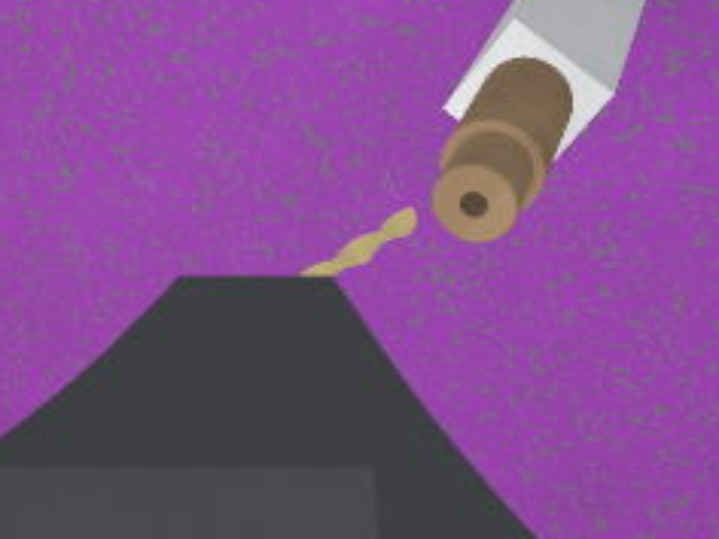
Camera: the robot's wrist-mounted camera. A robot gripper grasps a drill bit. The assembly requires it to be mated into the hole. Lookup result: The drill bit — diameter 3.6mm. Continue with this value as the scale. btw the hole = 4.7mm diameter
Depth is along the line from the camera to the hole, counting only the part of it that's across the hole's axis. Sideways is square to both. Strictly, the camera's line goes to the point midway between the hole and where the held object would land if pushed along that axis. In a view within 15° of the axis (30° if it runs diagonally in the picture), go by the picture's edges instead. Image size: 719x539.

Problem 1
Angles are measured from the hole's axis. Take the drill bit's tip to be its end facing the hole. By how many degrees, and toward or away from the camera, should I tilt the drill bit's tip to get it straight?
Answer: 13 degrees, away from the camera.
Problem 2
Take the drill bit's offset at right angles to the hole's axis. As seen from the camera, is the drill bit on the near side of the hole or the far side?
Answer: near
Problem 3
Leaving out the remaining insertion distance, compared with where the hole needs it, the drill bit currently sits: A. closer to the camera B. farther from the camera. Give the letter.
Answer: A
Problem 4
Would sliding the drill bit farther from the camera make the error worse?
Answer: No
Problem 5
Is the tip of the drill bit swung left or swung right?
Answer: It's swung right.
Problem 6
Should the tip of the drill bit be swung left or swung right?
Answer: It should be swung left.
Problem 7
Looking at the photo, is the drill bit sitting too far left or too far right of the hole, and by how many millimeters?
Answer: Too far left, 7.3 mm
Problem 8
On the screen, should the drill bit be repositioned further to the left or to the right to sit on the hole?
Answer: It should be repositioned further to the right.
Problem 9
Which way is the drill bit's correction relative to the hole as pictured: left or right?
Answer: Right
